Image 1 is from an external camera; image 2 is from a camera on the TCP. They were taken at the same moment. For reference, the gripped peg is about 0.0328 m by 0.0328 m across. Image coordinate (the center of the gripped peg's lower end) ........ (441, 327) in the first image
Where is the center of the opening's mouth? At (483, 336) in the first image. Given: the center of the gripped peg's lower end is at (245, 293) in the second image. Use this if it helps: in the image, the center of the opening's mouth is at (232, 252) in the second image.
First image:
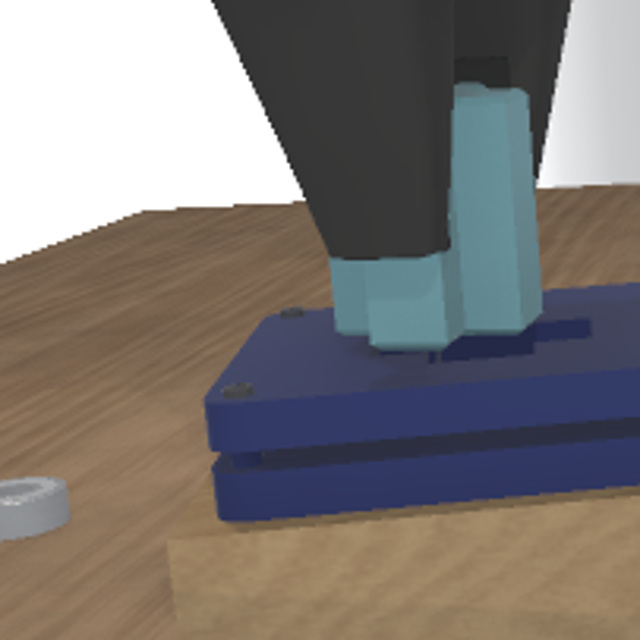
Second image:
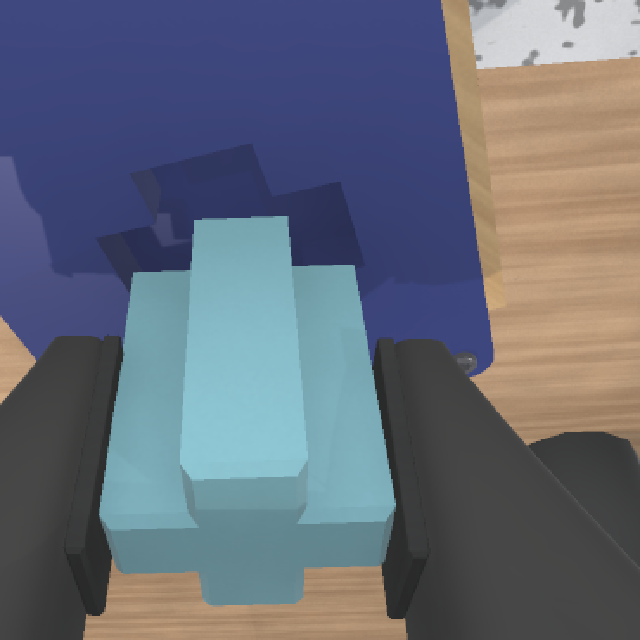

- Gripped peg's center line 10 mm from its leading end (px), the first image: (436, 271)
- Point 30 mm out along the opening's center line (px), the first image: (467, 165)
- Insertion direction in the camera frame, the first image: [0.06, 0.98, 0.17]
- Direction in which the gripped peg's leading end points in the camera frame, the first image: [0.04, 0.98, 0.20]
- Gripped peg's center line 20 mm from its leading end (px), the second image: (246, 399)
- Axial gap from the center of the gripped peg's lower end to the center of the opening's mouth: 2.1 mm
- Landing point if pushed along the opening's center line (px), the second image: (245, 282)
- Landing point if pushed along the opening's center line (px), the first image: (442, 339)
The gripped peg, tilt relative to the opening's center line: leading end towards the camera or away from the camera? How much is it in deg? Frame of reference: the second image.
1° away
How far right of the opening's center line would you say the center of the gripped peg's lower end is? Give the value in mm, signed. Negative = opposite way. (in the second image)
+2.1
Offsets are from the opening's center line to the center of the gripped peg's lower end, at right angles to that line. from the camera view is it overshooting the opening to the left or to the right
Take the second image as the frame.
to the right
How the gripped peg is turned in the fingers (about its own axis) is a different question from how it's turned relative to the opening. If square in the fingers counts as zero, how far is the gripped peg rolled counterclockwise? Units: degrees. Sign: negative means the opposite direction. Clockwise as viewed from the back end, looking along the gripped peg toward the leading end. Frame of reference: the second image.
+2
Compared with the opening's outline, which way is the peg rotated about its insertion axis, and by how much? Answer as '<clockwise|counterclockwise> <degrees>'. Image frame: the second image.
clockwise 15
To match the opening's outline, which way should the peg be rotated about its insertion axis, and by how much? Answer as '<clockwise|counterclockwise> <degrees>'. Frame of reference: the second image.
counterclockwise 15
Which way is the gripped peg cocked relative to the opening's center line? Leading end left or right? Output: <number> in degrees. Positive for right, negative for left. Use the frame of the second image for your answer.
-1
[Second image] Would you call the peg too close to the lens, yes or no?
No
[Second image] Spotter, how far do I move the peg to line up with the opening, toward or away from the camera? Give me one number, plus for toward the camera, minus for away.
+6.6 mm
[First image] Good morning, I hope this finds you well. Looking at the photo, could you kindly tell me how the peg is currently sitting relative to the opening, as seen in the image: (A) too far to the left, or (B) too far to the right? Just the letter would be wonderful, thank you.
A
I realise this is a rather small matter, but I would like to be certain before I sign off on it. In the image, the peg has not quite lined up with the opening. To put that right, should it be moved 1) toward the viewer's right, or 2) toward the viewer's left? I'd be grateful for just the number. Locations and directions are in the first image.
1
